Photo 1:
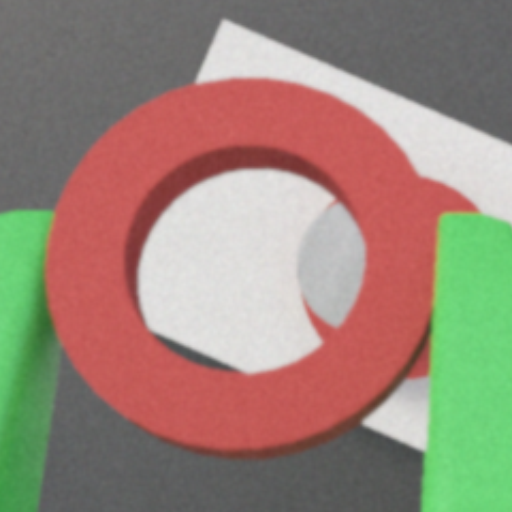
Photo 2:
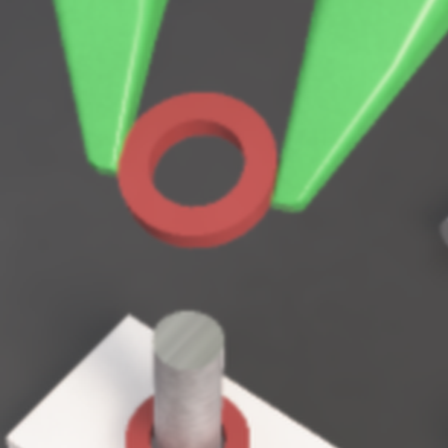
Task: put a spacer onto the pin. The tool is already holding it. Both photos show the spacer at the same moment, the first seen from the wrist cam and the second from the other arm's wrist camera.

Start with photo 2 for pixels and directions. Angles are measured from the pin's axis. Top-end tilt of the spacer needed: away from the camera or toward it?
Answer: The top end needs tilting 13° away from the camera.
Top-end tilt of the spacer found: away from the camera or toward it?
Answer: The top end is tilted 13° toward the camera.
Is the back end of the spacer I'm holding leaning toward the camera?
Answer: Yes.
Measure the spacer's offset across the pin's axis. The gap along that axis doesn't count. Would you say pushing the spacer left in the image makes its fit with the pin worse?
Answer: No
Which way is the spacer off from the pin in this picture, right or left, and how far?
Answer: Right, 1.8 mm
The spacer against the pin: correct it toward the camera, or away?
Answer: toward the camera
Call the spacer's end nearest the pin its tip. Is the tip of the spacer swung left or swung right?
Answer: It's swung right.
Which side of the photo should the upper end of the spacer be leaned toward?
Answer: The right.
